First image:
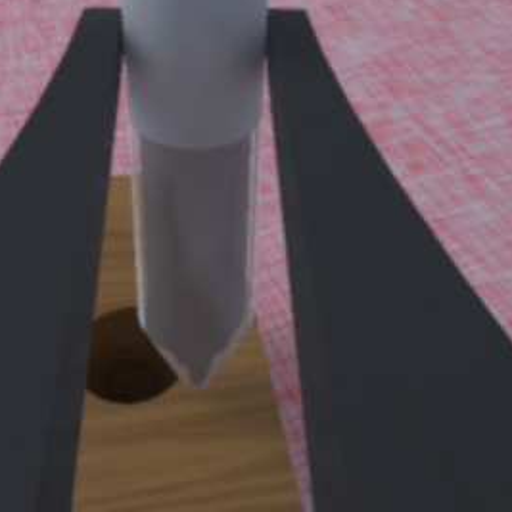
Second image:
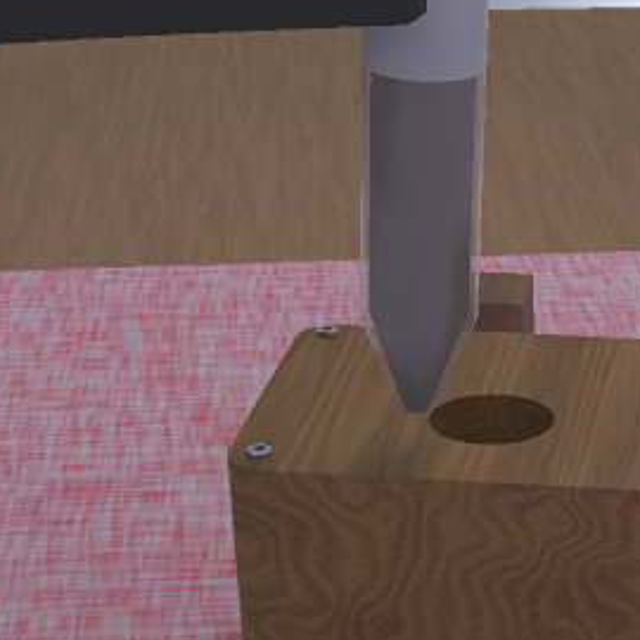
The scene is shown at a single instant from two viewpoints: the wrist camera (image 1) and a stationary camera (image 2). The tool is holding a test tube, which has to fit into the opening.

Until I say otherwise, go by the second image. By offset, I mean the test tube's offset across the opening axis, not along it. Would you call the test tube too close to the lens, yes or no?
Yes
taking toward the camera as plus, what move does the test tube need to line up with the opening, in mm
-9.1 mm
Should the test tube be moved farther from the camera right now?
Yes
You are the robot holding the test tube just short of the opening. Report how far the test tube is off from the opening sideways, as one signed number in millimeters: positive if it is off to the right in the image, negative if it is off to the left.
-12.4 mm
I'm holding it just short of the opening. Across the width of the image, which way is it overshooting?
To the left.
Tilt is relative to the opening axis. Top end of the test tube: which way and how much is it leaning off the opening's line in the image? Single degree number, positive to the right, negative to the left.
3°
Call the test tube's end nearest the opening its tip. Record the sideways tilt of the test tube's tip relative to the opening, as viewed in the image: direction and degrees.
Left, 3°
